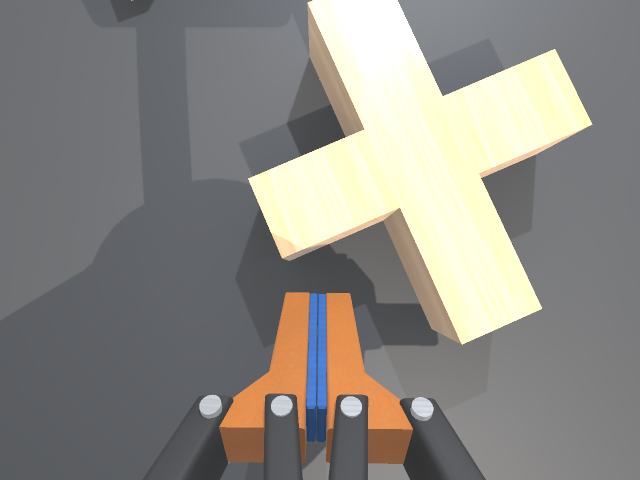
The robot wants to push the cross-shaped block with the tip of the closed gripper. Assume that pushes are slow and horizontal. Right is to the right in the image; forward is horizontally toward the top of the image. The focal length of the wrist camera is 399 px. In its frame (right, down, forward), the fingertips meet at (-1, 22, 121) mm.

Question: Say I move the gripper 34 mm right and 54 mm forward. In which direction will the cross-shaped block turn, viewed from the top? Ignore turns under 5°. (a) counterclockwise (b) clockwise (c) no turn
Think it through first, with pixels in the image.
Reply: The push goes from (317, 310) to (426, 137).
In the image, it goes mostly up.
The center of mass is at (409, 165). Projected to the push's height, it's at (412, 161).
The push's line passes through the center of mass.
Pushing up, through the center of mass, slides it with almost no turn.
Answer: c
